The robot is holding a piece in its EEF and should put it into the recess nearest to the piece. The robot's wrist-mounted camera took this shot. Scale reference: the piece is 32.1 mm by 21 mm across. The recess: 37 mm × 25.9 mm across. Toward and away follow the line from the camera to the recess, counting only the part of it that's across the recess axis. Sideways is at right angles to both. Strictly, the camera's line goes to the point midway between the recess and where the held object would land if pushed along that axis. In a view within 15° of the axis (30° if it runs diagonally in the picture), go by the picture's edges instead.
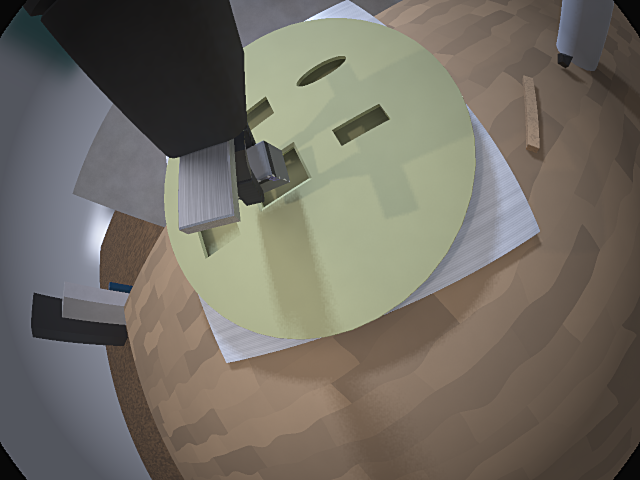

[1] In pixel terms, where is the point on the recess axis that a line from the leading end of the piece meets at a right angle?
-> [268, 172]

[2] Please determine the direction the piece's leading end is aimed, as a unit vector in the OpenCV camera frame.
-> [0.31, -0.07, 0.95]

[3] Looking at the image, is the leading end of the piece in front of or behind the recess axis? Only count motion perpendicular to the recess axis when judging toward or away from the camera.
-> Behind

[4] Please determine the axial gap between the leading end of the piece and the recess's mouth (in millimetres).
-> 9.2

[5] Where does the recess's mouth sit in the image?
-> [276, 176]

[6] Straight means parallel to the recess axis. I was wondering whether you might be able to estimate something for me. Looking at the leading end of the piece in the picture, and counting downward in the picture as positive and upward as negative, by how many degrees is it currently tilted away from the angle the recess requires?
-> -3°

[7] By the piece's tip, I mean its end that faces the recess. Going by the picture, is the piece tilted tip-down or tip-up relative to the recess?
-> tip-up

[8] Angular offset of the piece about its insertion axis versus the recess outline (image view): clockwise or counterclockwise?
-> clockwise

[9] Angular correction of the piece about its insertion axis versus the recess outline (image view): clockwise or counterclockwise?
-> counterclockwise

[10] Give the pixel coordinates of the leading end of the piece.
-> [264, 176]

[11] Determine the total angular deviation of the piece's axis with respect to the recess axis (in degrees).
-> 6
